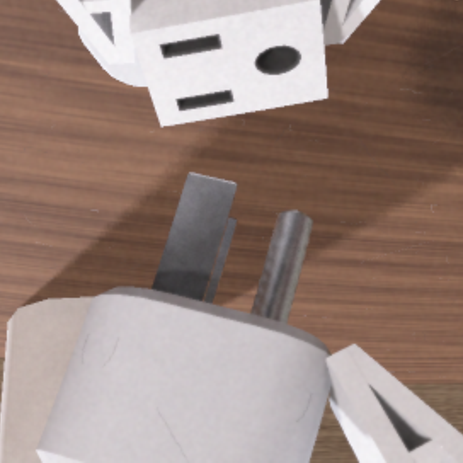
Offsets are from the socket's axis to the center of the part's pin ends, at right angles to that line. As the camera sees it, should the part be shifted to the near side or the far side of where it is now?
the near side
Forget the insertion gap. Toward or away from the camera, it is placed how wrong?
Too far away from the camera
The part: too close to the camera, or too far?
Too far
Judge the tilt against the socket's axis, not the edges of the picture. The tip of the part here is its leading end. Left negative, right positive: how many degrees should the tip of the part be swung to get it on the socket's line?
-21°
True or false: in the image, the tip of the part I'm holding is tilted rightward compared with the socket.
True
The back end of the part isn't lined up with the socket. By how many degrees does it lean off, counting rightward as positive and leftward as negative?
-21°
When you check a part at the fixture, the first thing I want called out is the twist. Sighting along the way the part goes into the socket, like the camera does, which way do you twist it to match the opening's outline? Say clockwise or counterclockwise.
counterclockwise
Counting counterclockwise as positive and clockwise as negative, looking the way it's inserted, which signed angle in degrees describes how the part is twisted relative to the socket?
-7°
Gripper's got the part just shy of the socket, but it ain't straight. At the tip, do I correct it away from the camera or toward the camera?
Away
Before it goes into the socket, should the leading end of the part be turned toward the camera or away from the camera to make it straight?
away
